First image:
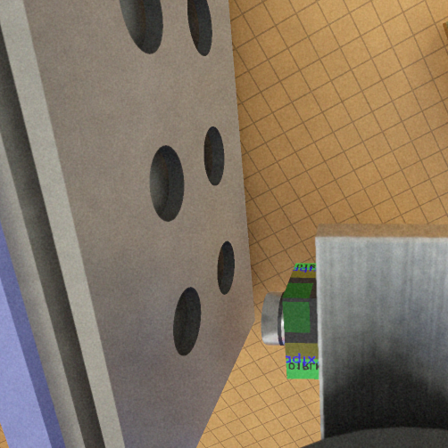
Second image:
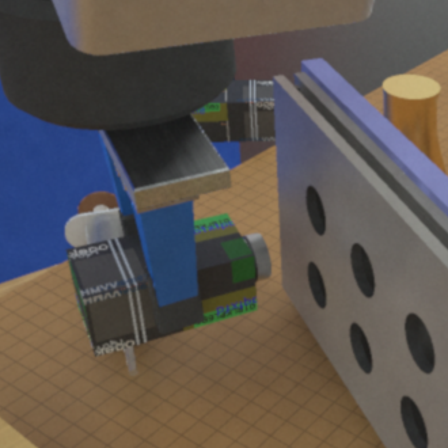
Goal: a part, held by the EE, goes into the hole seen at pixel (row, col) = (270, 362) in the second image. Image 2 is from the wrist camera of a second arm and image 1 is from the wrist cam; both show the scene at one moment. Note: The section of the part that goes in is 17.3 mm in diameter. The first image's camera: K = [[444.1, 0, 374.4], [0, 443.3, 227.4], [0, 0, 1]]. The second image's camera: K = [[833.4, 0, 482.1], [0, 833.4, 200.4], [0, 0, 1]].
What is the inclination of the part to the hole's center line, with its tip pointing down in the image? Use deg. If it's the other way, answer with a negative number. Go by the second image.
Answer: 0

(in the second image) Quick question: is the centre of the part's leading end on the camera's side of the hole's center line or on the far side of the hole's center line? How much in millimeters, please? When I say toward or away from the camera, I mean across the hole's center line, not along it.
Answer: 54.4 mm to the far side
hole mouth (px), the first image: (168, 183)
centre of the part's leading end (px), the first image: (267, 317)
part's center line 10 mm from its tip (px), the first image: (298, 318)
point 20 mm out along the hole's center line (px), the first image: (253, 185)
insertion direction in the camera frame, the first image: [-1.00, -0.02, -0.01]
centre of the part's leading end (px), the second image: (263, 255)
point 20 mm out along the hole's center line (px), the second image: (301, 287)
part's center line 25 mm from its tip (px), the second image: (193, 273)
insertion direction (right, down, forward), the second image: [0.84, -0.22, 0.49]
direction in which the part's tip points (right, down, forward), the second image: [0.84, -0.22, 0.49]
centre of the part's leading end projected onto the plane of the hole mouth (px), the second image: (302, 245)
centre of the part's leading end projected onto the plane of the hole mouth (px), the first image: (221, 317)

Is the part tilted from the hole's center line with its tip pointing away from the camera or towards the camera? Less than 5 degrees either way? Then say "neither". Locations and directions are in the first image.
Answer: neither

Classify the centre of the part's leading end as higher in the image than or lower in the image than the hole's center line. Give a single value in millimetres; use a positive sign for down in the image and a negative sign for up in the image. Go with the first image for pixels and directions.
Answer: 36.0
